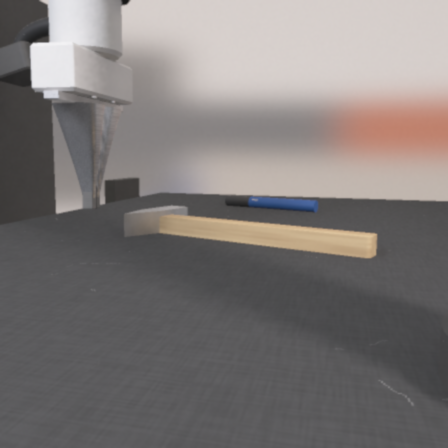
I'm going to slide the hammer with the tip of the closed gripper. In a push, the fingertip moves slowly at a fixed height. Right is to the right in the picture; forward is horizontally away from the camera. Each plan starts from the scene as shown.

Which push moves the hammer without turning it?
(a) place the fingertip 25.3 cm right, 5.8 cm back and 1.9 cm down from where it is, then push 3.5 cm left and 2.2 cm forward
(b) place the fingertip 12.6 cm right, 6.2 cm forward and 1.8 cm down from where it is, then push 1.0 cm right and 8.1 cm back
(a)
